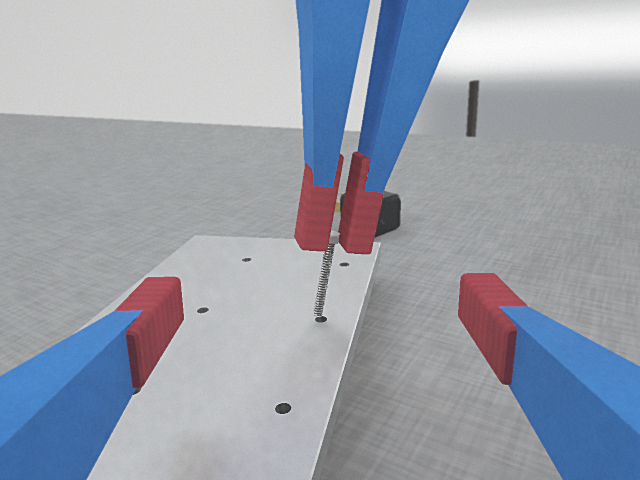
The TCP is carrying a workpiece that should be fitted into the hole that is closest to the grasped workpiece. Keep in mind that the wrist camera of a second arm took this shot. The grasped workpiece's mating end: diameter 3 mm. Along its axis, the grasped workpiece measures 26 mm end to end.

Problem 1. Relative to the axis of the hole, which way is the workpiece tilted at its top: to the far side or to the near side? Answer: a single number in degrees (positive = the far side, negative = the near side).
3
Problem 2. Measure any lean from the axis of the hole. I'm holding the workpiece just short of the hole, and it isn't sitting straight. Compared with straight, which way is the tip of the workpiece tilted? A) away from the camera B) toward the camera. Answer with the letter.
B
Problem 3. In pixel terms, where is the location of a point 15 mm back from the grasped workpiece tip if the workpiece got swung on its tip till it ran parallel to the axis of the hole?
(314, 269)
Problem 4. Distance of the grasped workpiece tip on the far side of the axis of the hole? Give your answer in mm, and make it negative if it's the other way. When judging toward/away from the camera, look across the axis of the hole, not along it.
0
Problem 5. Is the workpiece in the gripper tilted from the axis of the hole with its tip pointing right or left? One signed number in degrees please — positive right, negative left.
-12
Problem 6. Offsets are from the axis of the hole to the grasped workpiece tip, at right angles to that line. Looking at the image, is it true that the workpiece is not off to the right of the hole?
Yes
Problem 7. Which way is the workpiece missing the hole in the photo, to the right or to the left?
It's missing it to the left.
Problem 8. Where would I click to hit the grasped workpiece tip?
(317, 314)
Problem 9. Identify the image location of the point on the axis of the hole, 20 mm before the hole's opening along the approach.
(317, 258)
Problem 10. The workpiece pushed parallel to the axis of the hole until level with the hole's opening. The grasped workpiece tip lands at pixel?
(317, 318)
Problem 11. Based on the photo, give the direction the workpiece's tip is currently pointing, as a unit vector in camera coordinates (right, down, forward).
[-0.16, 0.93, 0.32]
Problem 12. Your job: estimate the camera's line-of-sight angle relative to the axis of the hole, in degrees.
59
